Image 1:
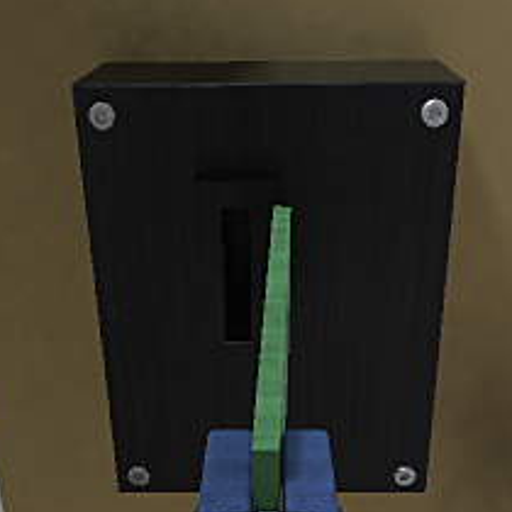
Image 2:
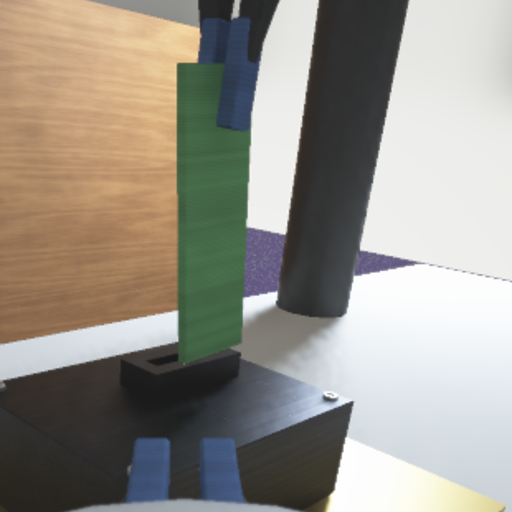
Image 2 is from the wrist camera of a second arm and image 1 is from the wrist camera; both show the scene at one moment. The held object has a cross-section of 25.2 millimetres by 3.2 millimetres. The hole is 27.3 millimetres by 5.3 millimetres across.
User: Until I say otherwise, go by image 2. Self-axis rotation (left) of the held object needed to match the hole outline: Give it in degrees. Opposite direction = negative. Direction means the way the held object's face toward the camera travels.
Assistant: -1
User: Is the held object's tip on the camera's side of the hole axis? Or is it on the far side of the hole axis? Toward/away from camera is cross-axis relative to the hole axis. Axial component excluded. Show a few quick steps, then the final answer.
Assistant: Image 2: tip at (210, 352), hole at (183, 355)
Image 1: tip at (281, 269), hole at (237, 278)
Let g be the gap along the axis, d the offset away from image 2's camera, and s the offset to the right in image 2
s ≈ 8.6 mm
In image 2 it looks 1.7 mm out along the axis: 0.95 g + 0.32 d - 0.01 s = 1.7
In image 1 it looks 8.4 mm across the axis (right is positive): -0.78 d + 0.62 s = 8.4
Solving: g = 3.2 mm, d = -3.9 mm
Answer: Camera's side
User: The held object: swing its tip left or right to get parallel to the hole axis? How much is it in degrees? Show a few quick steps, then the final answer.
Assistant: Tip at (210, 352)
50 mm back along its center line: (214, 179)
If it were straight, that would be at (229, 178)
The difference has a component of 14.6 px left
At about 3.65 px/mm, that's 14.6 / 3.65 = 4.0 mm
Its rear end leans asin(4.0 / 50) = 5° that way, so its tip points right
Answer: Left, 5°
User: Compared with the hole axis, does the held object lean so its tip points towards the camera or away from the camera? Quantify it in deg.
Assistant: Away, 3°
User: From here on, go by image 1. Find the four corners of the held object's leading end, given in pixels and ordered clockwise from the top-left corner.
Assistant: (273, 206), (290, 206), (289, 327), (273, 326)
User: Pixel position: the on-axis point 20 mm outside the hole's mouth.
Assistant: (231, 316)
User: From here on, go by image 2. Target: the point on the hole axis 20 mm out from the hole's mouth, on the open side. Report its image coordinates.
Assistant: (188, 292)
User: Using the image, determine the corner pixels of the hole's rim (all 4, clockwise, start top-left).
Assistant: (145, 360), (206, 346), (218, 350), (157, 365)
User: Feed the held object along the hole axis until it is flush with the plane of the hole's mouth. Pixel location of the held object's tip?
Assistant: (209, 362)
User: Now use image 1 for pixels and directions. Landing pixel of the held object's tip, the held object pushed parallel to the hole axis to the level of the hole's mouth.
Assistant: (281, 263)
